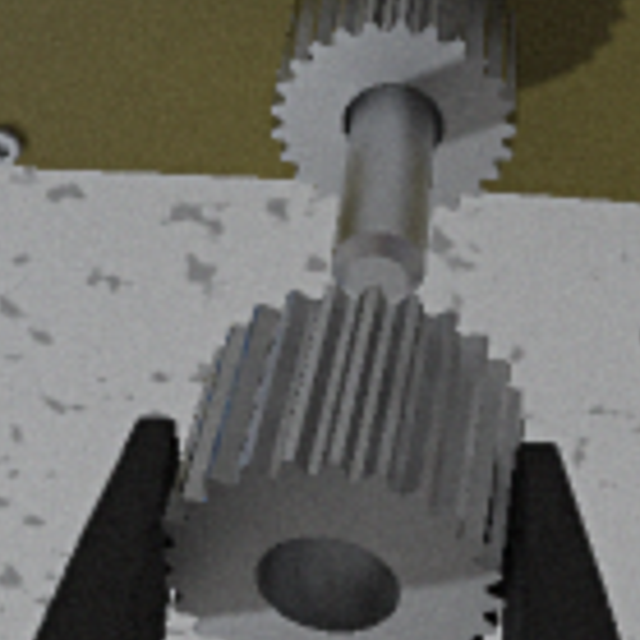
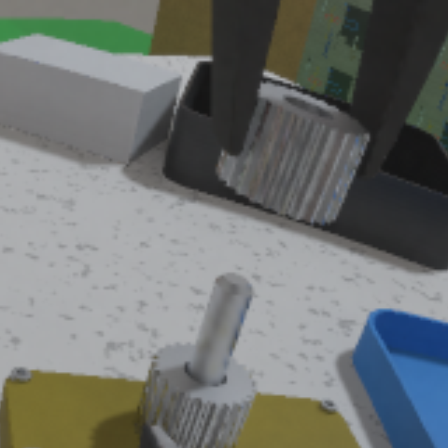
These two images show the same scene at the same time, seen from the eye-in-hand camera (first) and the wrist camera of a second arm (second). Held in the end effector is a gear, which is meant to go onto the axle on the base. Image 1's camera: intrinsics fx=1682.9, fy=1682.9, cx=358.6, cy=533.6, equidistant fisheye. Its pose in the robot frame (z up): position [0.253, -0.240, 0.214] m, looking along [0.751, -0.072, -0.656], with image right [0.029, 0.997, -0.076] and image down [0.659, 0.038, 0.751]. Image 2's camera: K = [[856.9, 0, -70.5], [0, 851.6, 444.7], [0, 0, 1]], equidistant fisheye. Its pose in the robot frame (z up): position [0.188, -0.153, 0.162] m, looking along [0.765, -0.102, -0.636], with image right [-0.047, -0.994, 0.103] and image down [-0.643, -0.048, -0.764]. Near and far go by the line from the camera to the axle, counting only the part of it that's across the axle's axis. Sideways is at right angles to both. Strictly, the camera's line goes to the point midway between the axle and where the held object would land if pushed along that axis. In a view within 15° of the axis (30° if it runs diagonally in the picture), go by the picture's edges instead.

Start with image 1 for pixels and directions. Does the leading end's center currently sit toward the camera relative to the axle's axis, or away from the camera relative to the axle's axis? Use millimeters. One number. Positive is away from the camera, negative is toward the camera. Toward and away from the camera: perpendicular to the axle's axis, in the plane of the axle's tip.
-8.3
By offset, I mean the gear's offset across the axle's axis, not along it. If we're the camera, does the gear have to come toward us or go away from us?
away from us
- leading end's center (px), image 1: [365, 408]
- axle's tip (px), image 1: [376, 279]
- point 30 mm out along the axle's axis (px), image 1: [356, 470]
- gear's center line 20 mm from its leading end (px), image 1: [332, 560]
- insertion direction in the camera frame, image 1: [0.08, -0.75, 0.66]
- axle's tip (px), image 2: [236, 279]
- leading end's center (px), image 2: [276, 192]
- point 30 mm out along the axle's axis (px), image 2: [268, 177]
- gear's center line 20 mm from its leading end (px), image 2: [304, 118]
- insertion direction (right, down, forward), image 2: [-0.10, 0.76, 0.64]
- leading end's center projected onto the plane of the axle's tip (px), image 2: [243, 294]
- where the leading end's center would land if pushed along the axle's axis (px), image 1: [384, 223]
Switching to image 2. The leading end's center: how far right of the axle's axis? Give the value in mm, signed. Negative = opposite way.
3.0
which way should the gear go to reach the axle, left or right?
left
